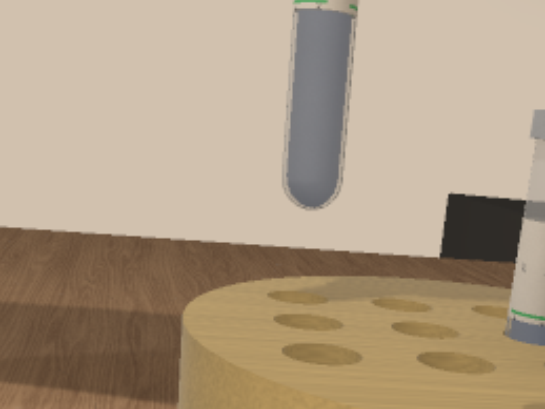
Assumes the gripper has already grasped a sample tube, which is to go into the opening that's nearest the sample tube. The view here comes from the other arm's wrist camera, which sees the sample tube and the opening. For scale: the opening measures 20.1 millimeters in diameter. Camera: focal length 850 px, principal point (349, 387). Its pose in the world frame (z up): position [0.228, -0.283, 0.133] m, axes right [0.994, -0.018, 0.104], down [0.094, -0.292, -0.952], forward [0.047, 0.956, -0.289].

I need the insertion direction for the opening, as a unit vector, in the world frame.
[0.00, 0.00, -1.00]
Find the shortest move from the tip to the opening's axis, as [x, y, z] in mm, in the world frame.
[-1.2, -1.7, 0.0]
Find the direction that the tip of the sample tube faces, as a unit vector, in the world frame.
[0.01, -0.02, -1.00]
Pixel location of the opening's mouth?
(298, 297)
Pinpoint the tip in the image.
(309, 209)
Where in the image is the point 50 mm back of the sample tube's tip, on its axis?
(323, 37)
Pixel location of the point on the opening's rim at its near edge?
(297, 303)
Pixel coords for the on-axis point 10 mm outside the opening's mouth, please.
(300, 266)
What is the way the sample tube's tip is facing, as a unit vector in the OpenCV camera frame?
[-0.09, 0.96, 0.27]
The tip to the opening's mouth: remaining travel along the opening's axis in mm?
27.8 mm
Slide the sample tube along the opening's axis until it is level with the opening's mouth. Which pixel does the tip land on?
(302, 296)
